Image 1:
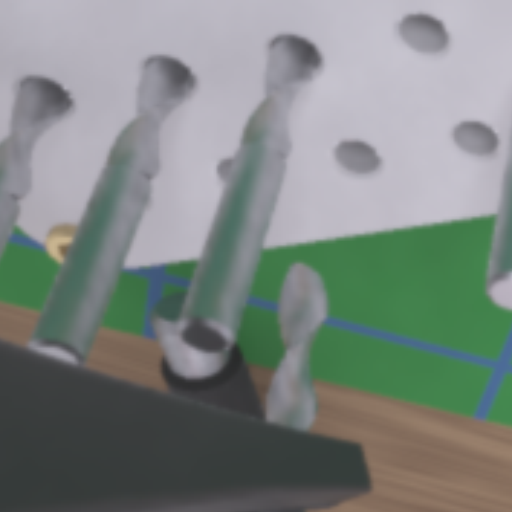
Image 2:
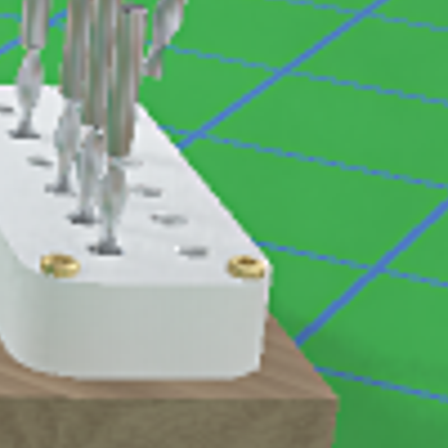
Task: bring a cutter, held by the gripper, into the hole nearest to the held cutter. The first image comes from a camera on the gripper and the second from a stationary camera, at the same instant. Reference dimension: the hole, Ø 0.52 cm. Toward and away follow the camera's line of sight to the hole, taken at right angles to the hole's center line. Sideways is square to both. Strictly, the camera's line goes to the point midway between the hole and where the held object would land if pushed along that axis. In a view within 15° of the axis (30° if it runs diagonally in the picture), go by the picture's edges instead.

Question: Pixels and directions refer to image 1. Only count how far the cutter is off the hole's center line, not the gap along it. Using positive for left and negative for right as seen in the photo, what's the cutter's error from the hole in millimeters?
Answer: +1.8 mm

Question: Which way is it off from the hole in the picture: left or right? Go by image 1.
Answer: Left

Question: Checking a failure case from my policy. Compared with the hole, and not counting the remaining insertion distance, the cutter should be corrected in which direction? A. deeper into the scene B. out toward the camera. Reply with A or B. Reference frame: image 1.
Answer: A

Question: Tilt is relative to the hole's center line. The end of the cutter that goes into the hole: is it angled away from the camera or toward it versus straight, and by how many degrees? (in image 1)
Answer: Toward the camera, 9°

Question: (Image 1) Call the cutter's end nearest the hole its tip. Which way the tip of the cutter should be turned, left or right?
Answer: It should be turned to the right.
